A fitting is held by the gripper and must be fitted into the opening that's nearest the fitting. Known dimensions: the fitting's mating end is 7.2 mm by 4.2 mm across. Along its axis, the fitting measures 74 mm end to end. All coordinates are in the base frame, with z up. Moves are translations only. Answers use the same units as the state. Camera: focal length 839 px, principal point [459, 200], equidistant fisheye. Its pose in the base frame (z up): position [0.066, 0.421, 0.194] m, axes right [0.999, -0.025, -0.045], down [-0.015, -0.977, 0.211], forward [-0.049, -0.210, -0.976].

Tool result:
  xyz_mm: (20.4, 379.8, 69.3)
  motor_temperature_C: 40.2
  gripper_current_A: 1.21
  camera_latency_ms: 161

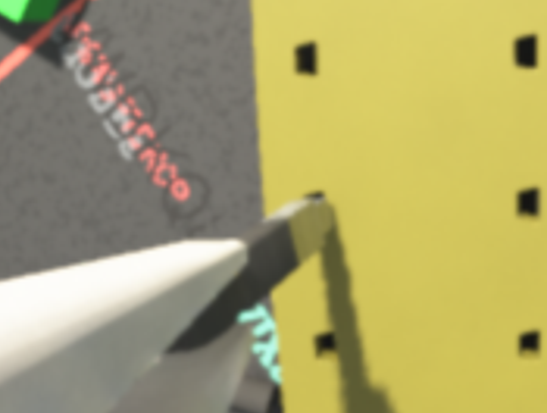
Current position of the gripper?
(20.4, 379.8, 69.3)
